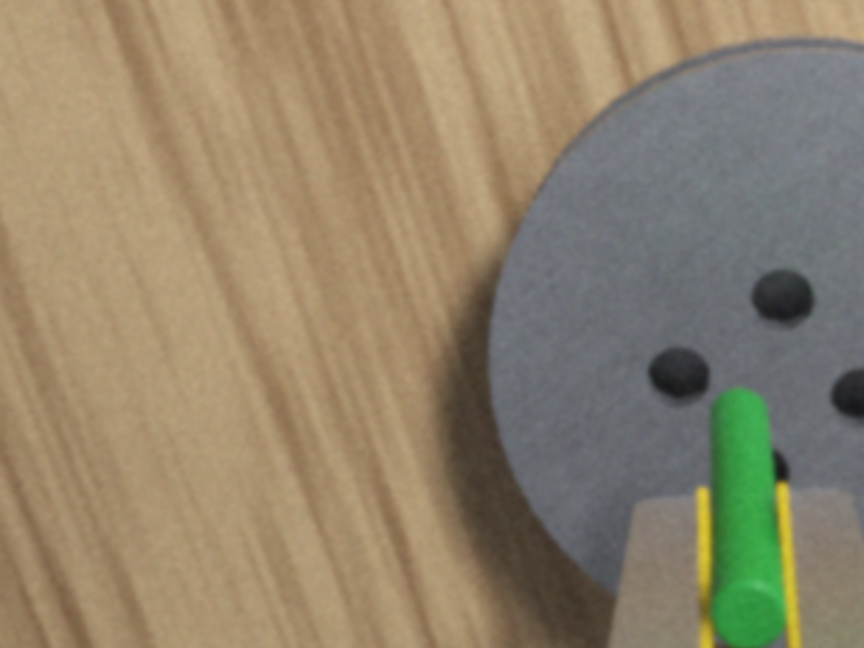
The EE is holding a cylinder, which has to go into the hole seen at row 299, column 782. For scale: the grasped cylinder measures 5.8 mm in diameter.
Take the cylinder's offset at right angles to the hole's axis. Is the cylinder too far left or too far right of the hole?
left

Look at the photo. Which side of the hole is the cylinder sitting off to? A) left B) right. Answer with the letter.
A

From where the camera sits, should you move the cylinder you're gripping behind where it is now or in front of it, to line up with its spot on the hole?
In front

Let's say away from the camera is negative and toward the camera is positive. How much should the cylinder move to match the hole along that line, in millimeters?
+6.1 mm

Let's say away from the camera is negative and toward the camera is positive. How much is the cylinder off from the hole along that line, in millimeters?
-6.1 mm
